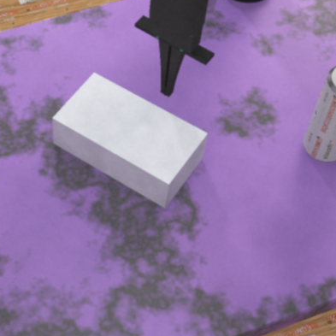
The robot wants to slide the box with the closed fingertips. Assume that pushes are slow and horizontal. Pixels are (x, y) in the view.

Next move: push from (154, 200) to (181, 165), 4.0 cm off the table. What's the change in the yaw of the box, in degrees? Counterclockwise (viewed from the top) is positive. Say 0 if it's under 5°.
21

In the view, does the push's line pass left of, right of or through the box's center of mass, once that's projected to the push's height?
Right of it

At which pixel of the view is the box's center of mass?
(128, 138)

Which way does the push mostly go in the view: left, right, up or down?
up
